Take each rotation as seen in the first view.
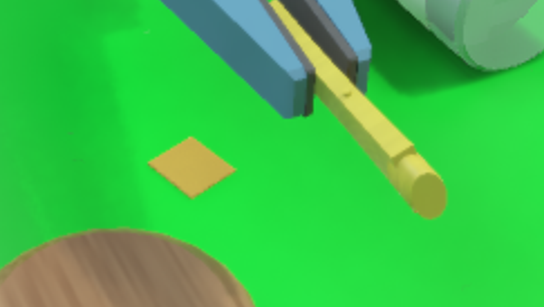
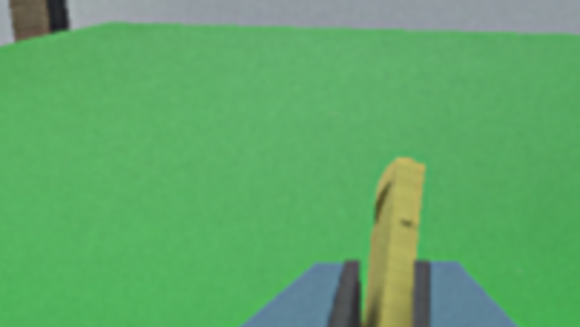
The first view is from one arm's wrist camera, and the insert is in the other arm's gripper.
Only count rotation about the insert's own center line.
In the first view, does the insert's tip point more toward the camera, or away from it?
toward
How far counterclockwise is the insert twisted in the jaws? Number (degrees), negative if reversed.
19
